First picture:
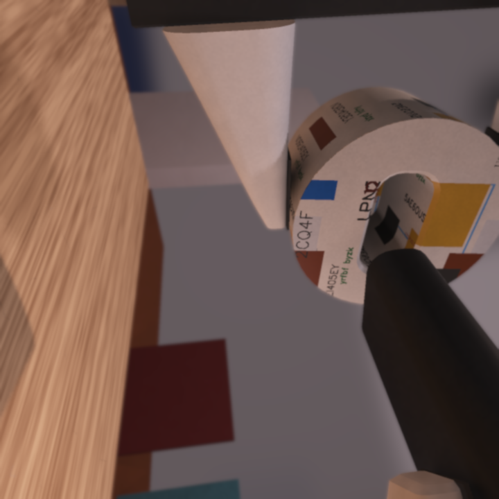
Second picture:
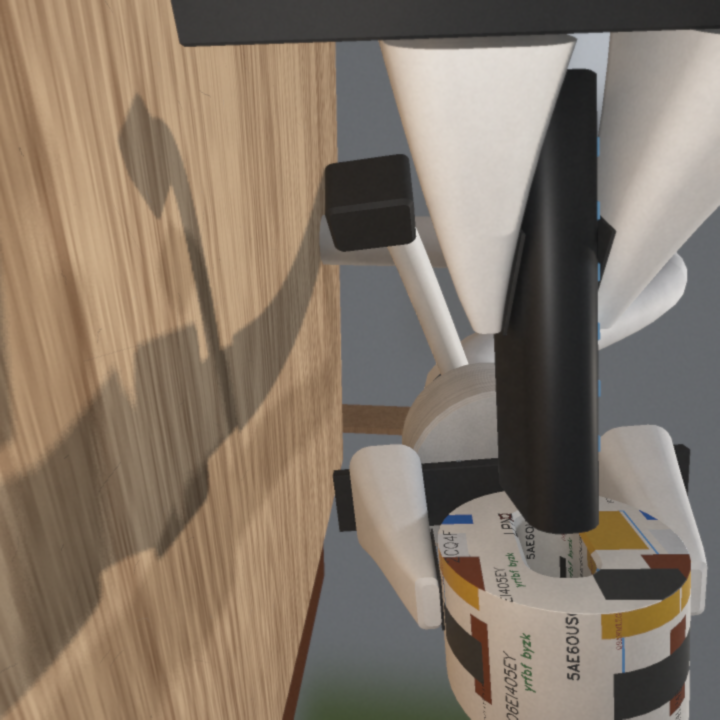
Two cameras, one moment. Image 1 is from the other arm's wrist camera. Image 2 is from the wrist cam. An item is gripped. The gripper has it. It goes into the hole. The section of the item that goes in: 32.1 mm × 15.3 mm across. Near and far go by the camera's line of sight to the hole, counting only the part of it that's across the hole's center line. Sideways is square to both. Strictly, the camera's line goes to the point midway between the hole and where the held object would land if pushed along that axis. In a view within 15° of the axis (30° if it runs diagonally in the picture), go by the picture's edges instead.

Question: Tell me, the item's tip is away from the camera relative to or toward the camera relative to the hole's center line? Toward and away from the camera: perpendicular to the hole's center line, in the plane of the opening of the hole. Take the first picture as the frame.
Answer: away

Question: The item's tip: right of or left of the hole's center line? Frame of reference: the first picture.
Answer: left

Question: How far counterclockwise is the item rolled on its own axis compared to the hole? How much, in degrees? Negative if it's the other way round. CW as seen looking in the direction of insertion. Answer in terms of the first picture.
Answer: 9
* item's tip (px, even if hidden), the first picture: [391, 296]
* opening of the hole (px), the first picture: [395, 228]
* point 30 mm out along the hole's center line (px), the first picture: [445, 300]
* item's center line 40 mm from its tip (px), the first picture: [475, 451]
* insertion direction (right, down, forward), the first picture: [-0.02, -0.57, 0.82]
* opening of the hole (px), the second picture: [551, 538]
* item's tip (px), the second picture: [544, 501]
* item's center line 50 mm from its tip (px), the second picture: [539, 289]
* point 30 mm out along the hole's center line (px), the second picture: [547, 429]
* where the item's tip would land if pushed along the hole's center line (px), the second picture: [546, 563]
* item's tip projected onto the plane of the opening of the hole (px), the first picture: [373, 261]
